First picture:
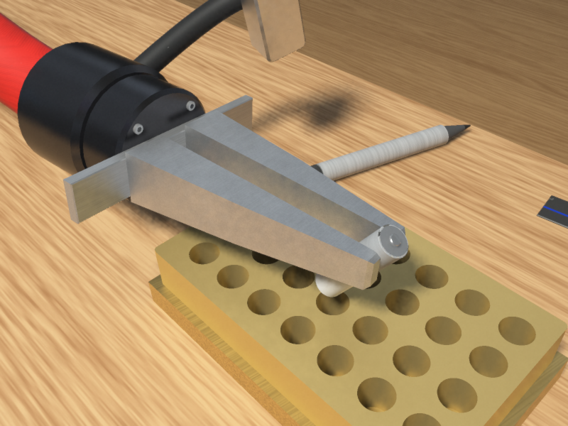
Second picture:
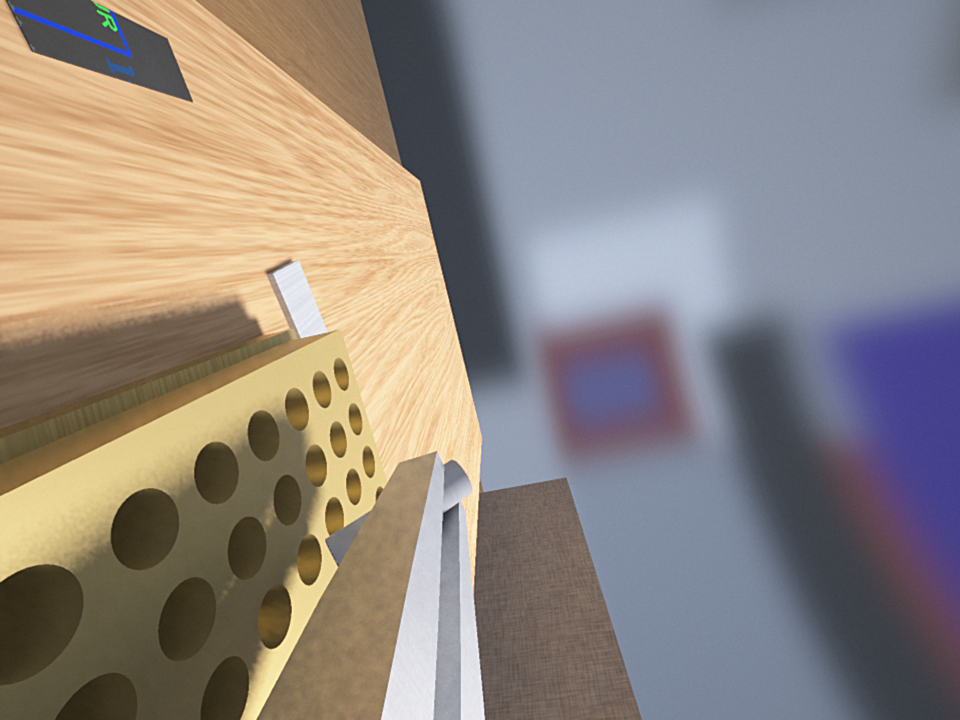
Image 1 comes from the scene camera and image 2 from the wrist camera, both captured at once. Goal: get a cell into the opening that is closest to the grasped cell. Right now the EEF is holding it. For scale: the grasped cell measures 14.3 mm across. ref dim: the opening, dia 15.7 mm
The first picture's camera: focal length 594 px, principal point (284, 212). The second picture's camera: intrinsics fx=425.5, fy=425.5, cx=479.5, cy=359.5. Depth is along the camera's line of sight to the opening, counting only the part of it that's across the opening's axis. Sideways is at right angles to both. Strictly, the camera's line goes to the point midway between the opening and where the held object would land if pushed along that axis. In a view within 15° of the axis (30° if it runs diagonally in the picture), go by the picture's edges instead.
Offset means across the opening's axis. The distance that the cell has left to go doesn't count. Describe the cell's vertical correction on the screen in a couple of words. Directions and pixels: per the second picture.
Move it up

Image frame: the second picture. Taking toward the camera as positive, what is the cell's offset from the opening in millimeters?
3 mm

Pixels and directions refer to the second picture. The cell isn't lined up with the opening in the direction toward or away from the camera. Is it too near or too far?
Too near

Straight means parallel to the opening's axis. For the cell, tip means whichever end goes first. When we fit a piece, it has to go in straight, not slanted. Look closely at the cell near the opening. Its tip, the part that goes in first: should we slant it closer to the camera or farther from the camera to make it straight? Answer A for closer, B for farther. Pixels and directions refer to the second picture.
B

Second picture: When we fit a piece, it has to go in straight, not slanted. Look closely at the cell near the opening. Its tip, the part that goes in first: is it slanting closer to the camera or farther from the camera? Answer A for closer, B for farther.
A

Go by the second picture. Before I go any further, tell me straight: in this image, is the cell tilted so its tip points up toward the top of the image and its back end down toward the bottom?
No
